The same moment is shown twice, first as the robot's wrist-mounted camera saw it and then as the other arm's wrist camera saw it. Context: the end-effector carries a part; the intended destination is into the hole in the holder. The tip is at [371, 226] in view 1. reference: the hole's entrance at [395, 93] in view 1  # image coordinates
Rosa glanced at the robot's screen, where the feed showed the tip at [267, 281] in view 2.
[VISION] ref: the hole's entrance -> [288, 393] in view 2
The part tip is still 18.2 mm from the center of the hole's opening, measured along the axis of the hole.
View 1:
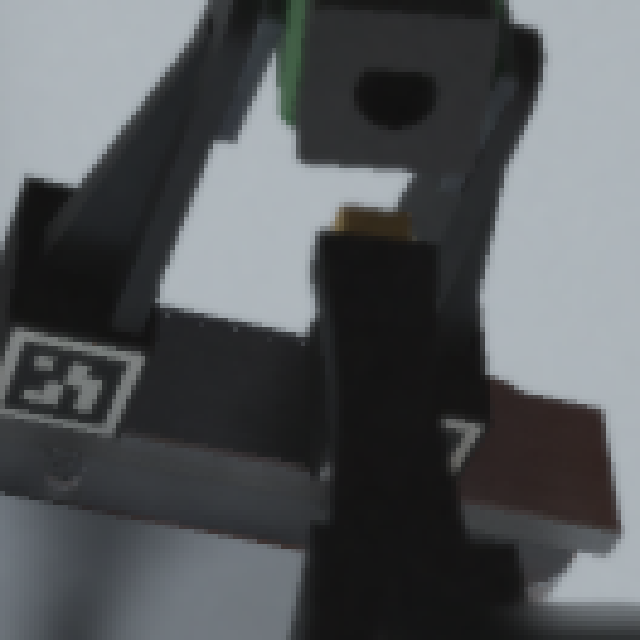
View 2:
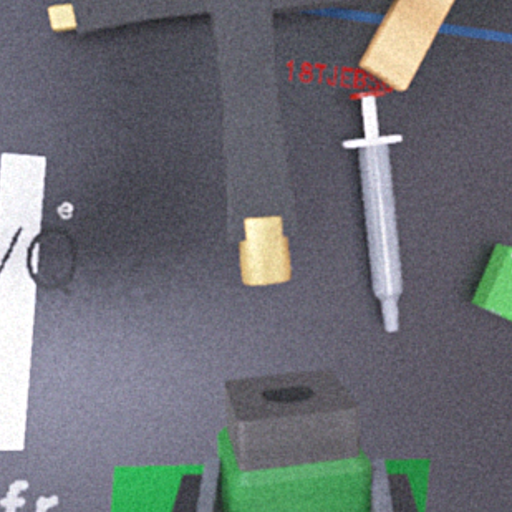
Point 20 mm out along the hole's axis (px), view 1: [411, 212]
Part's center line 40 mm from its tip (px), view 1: [390, 494]
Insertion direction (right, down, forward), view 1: [-0.01, -0.55, 0.84]
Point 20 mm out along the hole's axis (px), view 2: [283, 263]
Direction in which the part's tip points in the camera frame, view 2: [0.09, 1.00, -0.01]
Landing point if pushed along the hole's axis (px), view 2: [272, 402]
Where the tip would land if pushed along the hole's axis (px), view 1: [361, 118]
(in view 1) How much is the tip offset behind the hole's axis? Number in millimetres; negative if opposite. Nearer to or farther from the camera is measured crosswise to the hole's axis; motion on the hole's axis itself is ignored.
2
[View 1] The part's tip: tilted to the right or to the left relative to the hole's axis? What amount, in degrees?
Right, 0.7 deg
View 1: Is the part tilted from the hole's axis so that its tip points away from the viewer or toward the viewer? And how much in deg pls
Away, 6.4 deg
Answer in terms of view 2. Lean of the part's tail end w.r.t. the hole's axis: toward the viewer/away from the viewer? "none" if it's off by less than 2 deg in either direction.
Away
